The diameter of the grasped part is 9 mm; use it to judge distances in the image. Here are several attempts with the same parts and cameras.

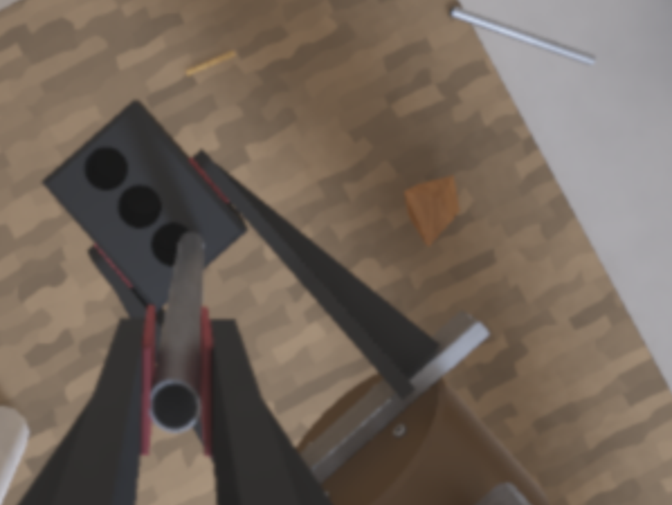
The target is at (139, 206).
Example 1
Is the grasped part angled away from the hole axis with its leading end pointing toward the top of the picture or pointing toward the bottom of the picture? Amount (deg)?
0°
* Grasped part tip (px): (191, 244)

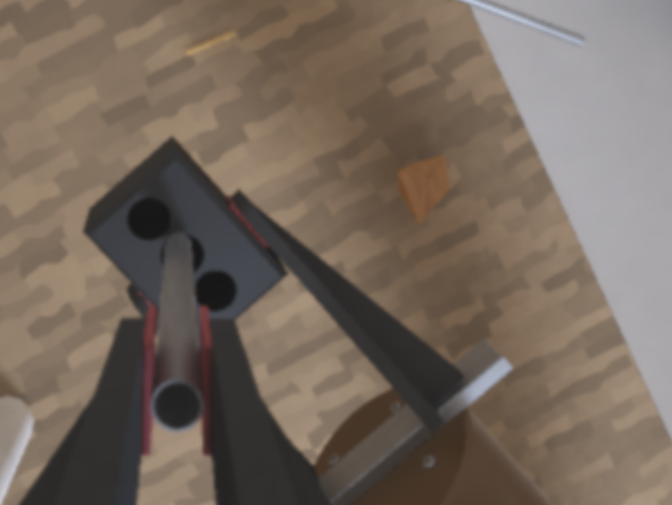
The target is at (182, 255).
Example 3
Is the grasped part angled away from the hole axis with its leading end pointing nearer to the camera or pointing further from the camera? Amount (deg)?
7° further
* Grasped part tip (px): (178, 245)

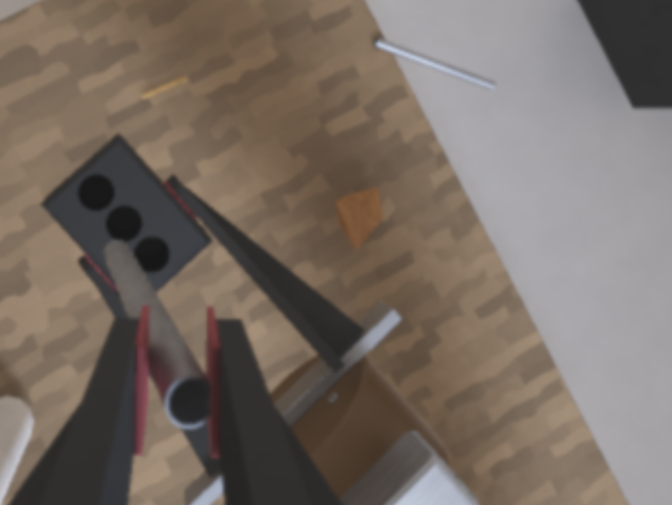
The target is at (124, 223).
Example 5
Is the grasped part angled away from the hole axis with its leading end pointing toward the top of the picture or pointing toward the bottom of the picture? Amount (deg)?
1° down
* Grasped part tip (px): (116, 252)

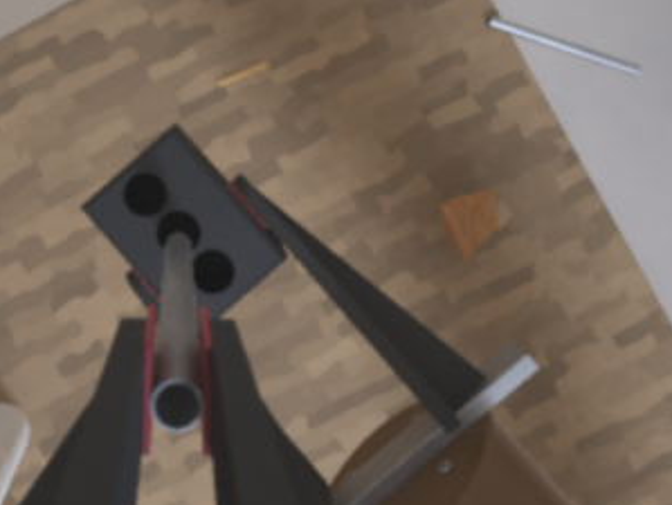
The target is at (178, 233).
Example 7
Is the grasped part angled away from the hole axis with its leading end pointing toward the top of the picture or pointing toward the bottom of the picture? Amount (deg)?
0°
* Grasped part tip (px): (178, 245)

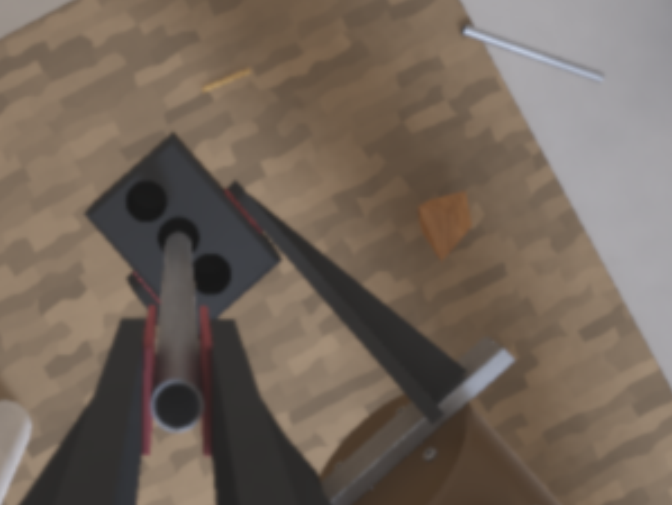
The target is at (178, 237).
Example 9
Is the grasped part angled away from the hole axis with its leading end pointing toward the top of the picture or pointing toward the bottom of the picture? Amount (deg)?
0°
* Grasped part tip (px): (178, 245)
